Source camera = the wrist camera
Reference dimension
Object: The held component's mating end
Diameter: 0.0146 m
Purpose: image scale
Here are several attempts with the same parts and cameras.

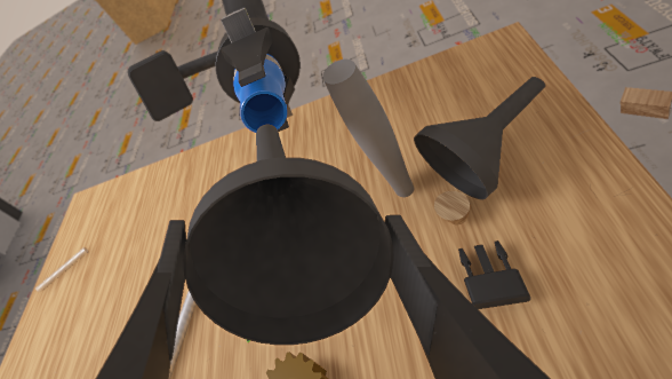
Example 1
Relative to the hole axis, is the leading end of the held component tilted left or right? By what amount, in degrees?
0°

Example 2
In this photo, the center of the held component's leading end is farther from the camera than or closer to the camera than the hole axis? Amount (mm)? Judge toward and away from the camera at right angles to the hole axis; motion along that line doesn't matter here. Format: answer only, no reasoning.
0.0 mm
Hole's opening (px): (263, 113)

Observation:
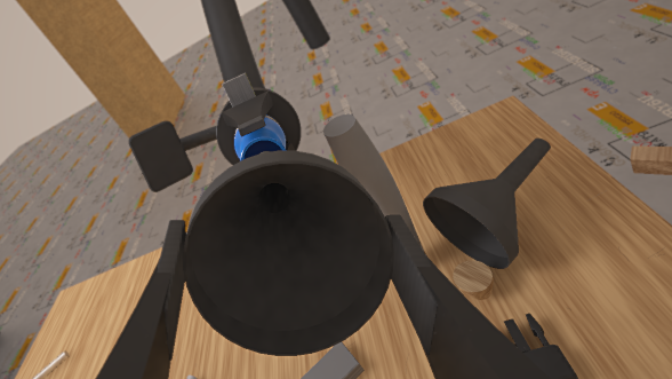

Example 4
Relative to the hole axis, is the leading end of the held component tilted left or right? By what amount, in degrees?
0°

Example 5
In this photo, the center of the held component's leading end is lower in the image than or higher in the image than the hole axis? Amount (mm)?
4.0 mm higher
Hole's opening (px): (264, 160)

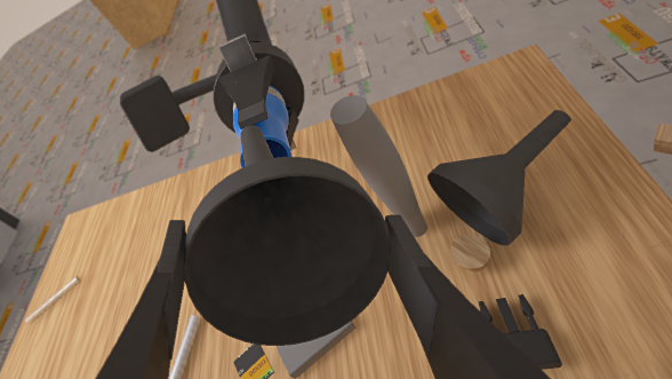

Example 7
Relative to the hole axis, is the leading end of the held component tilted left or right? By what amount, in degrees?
5° left

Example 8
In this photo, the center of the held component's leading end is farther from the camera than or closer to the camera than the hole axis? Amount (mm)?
15.1 mm closer
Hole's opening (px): (266, 160)
